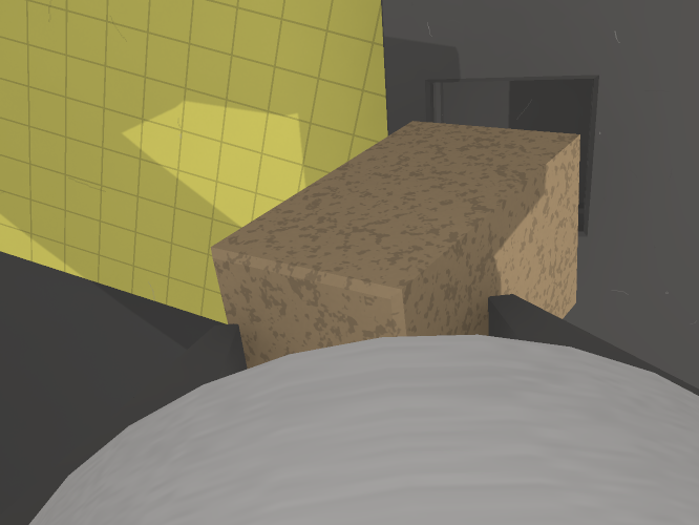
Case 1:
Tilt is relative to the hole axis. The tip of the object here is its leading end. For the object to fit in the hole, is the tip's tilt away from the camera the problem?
No

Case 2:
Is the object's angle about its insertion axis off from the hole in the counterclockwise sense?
Yes.

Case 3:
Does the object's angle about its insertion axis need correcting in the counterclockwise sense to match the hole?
No.

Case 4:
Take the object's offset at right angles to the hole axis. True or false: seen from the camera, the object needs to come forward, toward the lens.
True

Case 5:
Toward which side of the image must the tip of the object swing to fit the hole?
Left

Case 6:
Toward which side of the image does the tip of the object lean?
Right
